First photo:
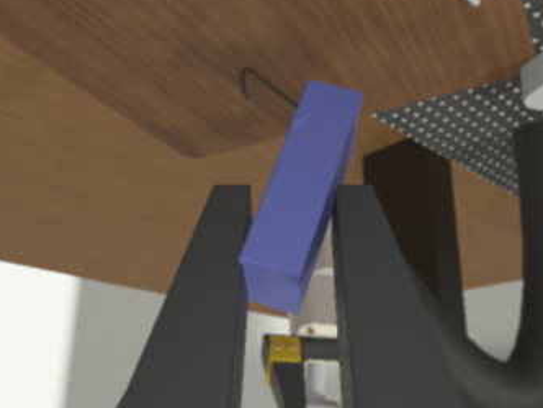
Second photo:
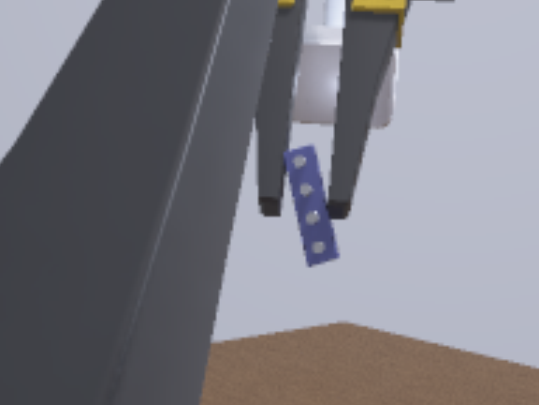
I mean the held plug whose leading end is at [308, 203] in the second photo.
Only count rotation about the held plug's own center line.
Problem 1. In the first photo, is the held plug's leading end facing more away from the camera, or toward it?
Away
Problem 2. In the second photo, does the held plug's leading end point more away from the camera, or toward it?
Toward
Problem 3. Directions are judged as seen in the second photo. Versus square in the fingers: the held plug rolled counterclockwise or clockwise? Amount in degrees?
Counterclockwise, 18°
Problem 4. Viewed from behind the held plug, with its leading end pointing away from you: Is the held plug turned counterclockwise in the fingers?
No
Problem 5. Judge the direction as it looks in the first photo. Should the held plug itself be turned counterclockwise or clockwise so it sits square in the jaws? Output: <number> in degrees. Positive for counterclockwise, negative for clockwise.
+18
